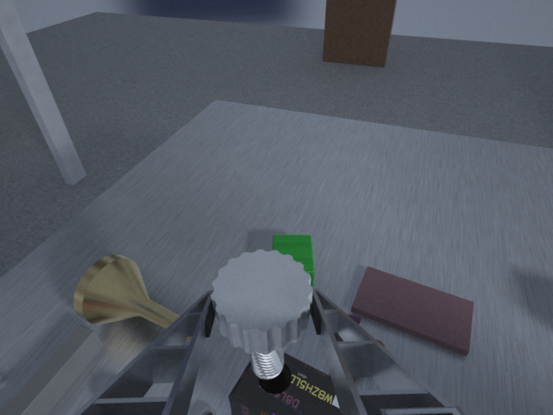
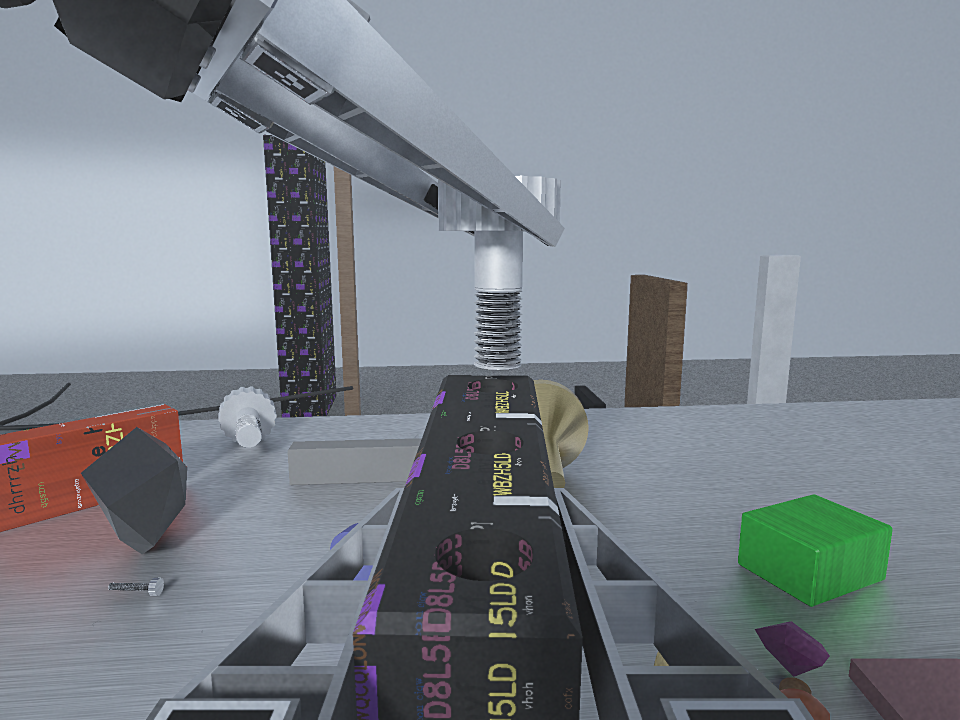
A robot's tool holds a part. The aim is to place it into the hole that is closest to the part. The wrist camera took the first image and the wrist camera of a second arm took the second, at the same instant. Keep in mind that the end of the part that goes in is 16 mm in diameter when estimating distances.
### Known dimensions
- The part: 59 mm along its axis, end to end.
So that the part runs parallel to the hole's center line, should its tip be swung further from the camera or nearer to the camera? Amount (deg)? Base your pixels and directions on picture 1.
further, 1°
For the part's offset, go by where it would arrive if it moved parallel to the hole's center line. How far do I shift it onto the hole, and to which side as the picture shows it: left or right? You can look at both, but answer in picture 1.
3 mm to the right
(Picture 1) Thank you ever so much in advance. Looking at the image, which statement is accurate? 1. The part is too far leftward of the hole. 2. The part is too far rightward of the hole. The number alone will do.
1
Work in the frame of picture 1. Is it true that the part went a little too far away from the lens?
Yes
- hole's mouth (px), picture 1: [274, 376]
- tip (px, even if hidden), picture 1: [267, 363]
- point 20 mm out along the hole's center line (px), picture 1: [275, 356]
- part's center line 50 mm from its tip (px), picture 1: [262, 300]
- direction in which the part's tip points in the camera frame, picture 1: [0.02, 0.77, 0.64]
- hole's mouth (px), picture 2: [492, 385]
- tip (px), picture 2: [497, 366]
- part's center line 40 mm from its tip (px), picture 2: [498, 243]
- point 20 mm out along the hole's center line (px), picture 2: [493, 325]
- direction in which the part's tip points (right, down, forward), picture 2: [0.00, 0.98, 0.20]
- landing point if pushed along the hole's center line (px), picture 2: [497, 381]
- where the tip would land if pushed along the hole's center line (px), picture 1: [267, 369]
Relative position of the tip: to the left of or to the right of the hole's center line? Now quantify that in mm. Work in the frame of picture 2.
right, 2 mm
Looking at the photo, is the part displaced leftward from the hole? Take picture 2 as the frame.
No
